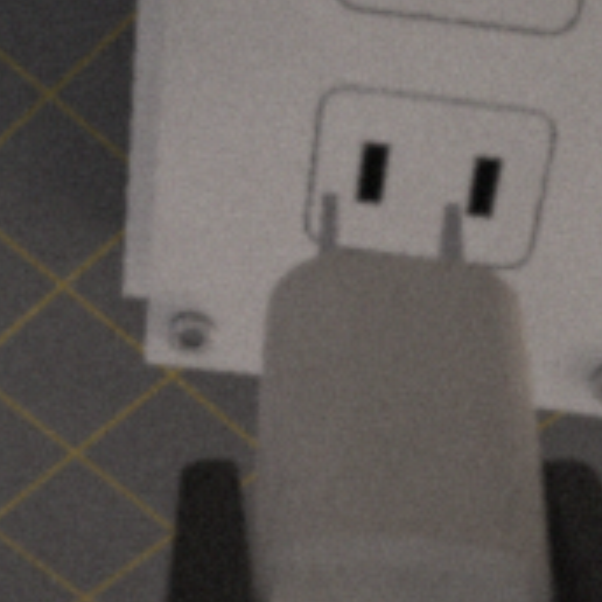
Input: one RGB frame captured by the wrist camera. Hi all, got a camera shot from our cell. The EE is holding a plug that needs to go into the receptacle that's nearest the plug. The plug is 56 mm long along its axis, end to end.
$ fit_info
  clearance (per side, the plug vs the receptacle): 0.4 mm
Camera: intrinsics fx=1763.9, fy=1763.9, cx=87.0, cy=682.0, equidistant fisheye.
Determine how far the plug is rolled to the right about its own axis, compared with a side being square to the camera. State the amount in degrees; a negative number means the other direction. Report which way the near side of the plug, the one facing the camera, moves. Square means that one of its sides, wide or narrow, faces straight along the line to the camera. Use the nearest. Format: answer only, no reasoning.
7.4

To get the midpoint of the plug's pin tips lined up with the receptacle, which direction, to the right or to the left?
Right

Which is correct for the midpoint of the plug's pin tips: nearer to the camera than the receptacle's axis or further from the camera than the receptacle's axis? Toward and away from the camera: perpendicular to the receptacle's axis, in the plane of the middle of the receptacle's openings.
Nearer

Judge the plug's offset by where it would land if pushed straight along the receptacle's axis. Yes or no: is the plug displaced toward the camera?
Yes

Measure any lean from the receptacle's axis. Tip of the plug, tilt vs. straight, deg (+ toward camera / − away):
7.7°

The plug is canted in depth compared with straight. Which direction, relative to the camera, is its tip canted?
Toward the camera
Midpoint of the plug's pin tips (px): (388, 219)
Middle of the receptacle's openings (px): (428, 180)
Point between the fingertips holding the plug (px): (385, 490)
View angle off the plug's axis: 38.1 degrees
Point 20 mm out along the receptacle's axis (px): (434, 274)
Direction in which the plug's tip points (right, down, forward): [0.10, -0.80, 0.59]
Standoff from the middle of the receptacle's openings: 15 mm
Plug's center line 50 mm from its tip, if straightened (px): (394, 529)
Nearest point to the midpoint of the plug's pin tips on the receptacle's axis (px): (433, 250)
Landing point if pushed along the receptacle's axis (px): (386, 150)
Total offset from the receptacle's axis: 6 mm
